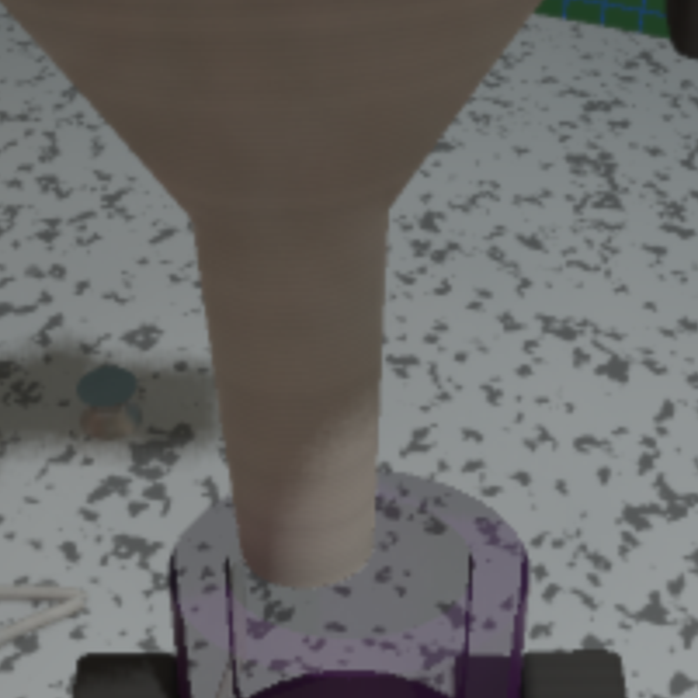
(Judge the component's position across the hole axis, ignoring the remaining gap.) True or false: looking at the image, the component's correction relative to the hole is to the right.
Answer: True

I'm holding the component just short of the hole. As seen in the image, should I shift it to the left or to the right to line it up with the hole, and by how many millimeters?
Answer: To the right, 3.7 mm

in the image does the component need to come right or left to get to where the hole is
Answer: right

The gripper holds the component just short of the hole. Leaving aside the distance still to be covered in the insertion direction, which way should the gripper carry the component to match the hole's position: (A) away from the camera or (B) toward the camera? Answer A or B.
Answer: B

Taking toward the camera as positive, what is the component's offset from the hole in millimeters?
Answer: -1.8 mm

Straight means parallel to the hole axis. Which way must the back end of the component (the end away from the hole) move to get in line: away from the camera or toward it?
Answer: Away from the camera

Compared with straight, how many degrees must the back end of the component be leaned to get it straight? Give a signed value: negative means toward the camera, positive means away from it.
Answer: +6°
